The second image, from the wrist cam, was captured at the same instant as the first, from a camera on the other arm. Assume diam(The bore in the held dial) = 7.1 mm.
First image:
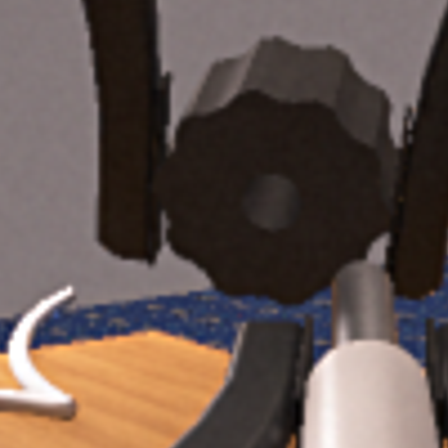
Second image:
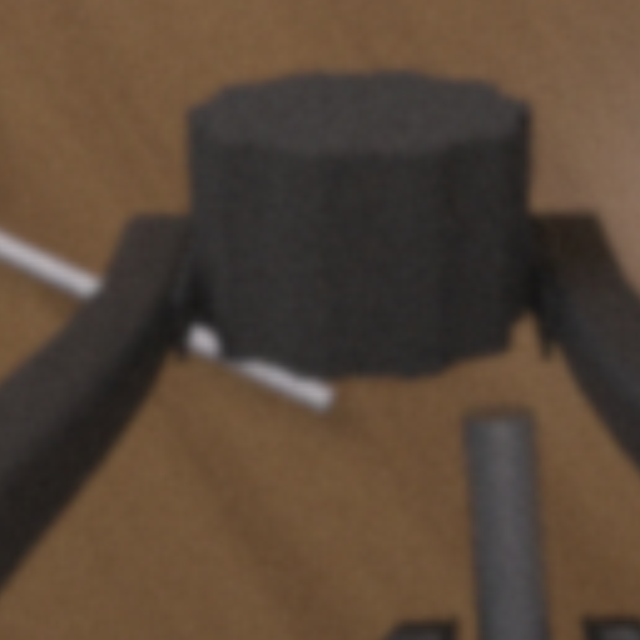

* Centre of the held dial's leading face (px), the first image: (271, 202)
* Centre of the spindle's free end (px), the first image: (361, 290)
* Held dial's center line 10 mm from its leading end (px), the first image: (282, 168)
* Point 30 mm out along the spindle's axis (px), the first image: (358, 225)
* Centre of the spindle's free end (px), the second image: (498, 412)
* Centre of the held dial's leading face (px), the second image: (361, 317)
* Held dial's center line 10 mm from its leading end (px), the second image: (360, 204)
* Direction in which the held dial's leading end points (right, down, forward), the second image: [0.00, 0.95, 0.31]
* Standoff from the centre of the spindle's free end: 11 mm
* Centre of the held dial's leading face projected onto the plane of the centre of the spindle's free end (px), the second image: (371, 439)
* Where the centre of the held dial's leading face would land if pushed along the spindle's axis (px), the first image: (267, 224)

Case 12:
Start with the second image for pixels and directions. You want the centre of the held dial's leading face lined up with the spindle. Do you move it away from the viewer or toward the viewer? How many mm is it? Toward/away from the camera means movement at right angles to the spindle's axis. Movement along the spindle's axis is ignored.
7 mm away

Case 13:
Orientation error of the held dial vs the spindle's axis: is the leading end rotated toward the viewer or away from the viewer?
Away

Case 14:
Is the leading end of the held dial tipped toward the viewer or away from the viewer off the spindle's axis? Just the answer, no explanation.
Away

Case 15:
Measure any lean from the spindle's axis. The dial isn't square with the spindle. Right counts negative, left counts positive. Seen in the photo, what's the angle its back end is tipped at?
-4°

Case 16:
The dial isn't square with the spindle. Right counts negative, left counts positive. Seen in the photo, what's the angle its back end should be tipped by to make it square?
4°

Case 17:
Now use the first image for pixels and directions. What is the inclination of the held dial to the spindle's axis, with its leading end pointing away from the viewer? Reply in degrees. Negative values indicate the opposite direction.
12

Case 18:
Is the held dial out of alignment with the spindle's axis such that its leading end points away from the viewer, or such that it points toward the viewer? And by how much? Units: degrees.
12 deg away

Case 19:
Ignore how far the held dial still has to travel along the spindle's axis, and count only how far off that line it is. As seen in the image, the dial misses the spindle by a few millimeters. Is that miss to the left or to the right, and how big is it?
To the left, 11 mm

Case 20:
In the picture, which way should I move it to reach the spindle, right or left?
right
